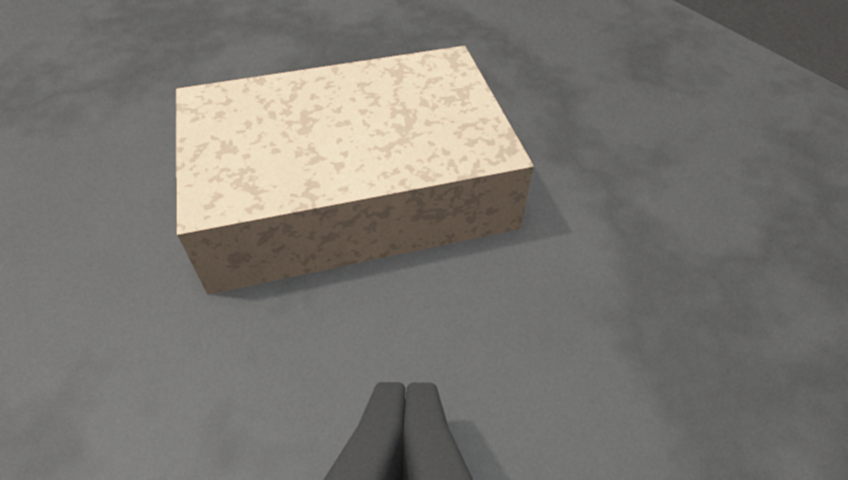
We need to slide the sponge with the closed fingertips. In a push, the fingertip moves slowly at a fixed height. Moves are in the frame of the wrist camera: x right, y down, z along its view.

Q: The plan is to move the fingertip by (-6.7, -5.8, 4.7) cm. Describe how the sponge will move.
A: It slides, and turns clockwise by about 35° (seen from above).

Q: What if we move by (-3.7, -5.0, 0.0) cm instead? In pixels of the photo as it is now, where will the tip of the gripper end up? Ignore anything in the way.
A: (245, 200)
